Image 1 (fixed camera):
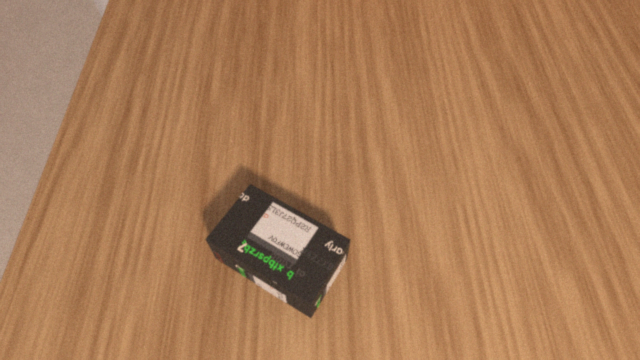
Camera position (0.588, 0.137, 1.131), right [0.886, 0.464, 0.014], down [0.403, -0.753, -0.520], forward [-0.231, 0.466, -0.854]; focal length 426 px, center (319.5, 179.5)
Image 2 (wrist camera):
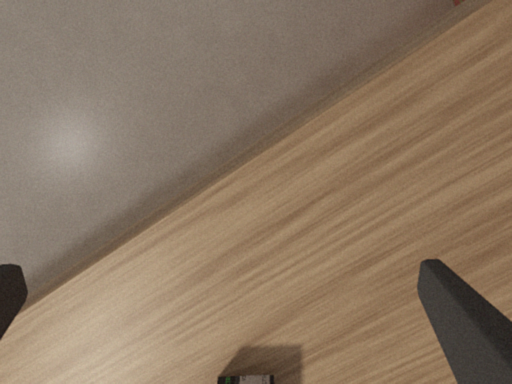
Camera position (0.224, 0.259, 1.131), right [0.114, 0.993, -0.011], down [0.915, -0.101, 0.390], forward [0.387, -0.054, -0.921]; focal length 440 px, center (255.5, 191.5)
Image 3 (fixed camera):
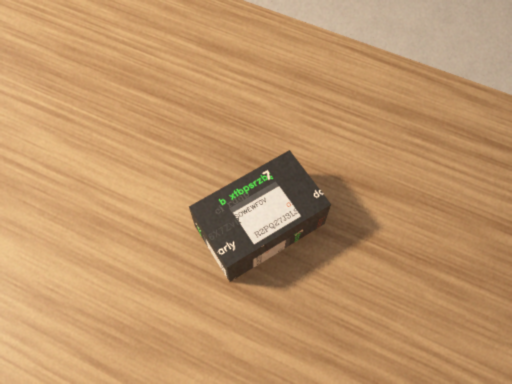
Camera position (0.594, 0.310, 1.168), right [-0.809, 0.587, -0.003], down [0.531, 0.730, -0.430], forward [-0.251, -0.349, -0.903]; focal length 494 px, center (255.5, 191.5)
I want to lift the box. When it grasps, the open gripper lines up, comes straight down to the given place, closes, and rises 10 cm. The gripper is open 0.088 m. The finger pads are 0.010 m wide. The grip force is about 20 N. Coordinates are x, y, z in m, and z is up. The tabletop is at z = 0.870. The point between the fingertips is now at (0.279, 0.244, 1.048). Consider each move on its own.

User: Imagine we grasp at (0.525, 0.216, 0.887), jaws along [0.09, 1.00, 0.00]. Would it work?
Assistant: Yes.

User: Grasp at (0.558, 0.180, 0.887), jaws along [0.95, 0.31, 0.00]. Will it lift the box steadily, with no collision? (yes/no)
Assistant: no

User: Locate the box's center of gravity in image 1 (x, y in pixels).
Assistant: (280, 249)

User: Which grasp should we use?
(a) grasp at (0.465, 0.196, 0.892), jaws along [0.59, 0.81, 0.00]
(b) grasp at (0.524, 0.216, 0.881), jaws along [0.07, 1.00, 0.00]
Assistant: (b)

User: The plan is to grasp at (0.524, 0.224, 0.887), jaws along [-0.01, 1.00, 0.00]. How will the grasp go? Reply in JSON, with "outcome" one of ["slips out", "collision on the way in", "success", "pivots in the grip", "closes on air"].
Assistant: {"outcome": "success"}

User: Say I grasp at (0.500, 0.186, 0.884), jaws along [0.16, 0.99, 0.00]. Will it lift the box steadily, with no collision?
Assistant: No

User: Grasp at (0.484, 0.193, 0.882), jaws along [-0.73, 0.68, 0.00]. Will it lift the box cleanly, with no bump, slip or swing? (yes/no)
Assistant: no

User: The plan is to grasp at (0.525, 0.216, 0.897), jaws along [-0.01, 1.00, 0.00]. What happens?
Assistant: It's held firmly, and lifts cleanly.

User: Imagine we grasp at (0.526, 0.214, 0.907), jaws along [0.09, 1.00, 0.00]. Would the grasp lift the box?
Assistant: No

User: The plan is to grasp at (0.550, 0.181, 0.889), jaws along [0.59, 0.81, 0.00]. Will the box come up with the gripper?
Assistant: No

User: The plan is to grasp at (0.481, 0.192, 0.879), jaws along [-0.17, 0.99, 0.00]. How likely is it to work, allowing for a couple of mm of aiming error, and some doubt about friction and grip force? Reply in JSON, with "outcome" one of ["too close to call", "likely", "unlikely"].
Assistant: {"outcome": "unlikely"}

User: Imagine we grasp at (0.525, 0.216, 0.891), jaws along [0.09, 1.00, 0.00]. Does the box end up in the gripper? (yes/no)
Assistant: yes

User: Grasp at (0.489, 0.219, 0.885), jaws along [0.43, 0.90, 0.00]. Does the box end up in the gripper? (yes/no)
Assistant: no
